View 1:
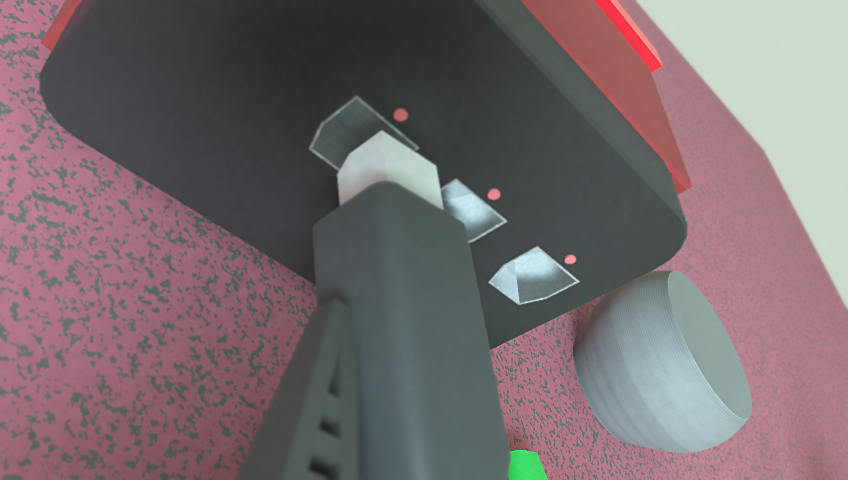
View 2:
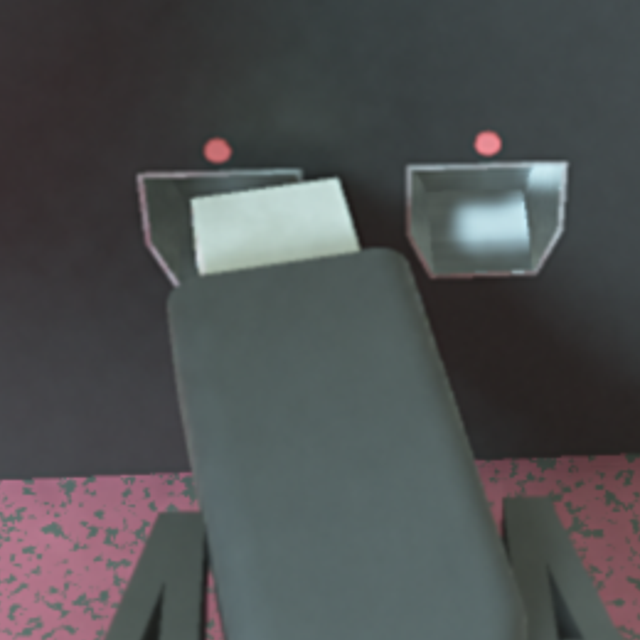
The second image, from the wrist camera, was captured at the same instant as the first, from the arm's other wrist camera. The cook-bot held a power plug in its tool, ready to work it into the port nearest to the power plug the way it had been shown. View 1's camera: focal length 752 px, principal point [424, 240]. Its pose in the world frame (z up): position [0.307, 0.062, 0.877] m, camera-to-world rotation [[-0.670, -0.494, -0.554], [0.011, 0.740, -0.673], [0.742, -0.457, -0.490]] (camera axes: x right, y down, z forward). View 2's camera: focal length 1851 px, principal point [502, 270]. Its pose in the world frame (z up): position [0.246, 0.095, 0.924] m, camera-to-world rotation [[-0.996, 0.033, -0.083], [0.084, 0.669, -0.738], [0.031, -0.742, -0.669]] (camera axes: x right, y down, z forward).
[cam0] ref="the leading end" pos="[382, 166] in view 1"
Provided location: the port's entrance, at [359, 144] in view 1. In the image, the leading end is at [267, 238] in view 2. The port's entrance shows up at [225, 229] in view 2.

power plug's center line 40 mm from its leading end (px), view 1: [413, 410]
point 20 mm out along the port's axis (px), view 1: [352, 239]
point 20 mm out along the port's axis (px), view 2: [218, 396]
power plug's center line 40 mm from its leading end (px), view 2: [363, 609]
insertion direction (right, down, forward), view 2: [-0.08, -0.67, 0.74]
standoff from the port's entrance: 3.1 mm
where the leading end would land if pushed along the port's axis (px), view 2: [268, 215]
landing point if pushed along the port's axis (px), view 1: [383, 153]

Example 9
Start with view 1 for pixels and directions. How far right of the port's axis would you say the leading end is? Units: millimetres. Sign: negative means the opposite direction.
3.8

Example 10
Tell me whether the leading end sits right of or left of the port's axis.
right

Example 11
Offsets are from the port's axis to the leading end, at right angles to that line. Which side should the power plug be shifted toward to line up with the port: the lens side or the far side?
the lens side

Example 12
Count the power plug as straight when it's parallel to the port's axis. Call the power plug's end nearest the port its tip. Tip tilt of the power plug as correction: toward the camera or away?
As correction, the tip should be tilted 7° away from the camera.

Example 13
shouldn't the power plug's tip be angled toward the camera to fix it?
no

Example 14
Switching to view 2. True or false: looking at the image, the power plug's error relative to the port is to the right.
True

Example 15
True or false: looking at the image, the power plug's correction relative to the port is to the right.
False
